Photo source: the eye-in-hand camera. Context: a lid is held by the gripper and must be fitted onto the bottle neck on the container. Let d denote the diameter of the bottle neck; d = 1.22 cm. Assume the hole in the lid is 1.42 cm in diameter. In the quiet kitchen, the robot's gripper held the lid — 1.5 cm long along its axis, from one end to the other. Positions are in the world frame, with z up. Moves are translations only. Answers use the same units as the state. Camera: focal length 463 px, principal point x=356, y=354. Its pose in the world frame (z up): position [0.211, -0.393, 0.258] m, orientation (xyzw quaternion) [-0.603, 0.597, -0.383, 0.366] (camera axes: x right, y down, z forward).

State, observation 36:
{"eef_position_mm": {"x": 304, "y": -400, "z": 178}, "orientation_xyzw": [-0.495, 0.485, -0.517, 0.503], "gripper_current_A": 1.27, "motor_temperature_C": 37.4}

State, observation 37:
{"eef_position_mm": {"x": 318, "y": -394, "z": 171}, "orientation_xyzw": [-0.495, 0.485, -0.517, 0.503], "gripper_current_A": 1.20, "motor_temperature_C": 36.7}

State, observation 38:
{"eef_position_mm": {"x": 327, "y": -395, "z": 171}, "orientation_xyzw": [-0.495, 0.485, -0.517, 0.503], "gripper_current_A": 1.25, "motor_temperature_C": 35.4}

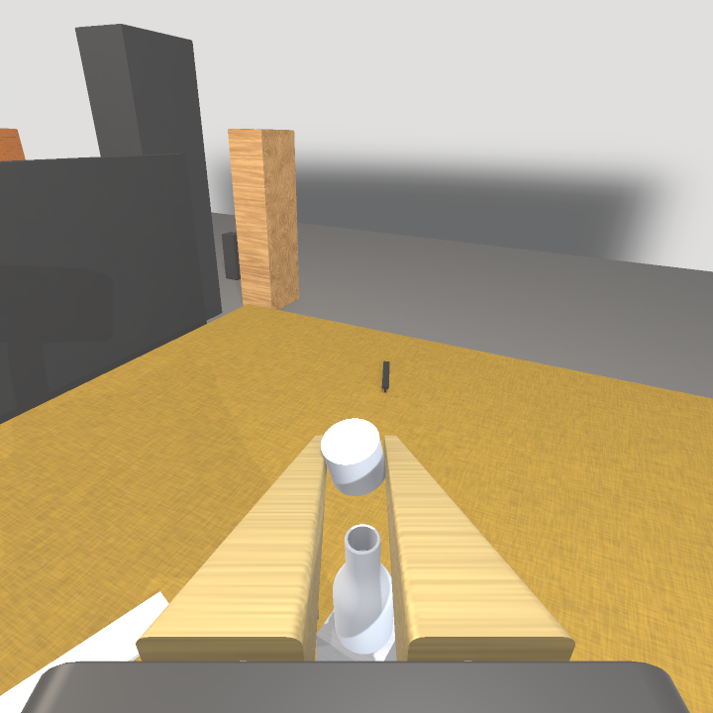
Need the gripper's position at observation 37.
{"x": 318, "y": -394, "z": 171}
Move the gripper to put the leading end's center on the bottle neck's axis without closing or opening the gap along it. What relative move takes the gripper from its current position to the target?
{"x": 1, "y": -1, "z": 0}
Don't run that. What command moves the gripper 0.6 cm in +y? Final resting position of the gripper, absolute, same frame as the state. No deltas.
{"x": 327, "y": -389, "z": 171}
